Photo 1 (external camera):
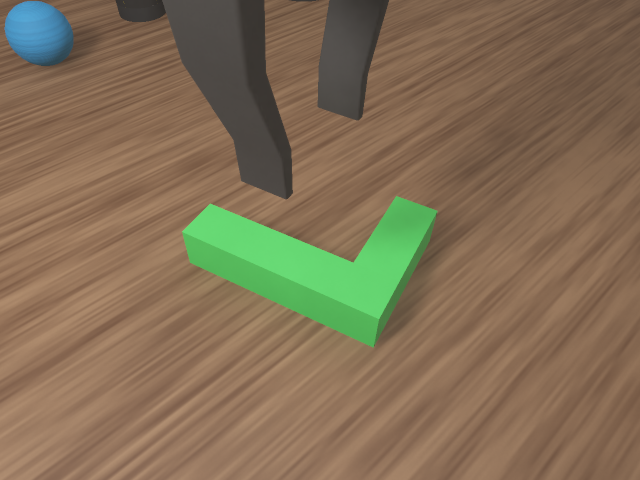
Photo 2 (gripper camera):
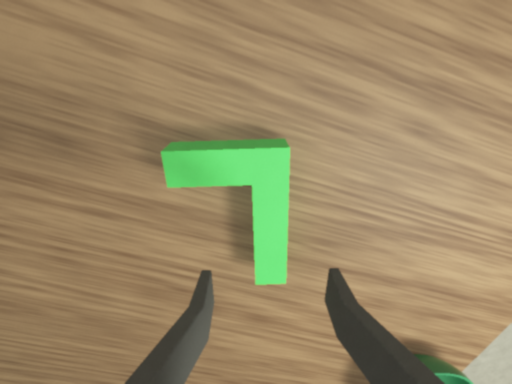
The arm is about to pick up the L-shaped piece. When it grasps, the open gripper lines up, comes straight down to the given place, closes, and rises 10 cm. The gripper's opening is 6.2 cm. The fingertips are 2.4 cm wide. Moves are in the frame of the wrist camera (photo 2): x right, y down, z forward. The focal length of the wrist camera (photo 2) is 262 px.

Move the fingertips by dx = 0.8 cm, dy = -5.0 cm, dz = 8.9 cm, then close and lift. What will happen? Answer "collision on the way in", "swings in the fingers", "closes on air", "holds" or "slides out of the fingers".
holds

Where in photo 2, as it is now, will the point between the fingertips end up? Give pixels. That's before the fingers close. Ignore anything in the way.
[273, 193]
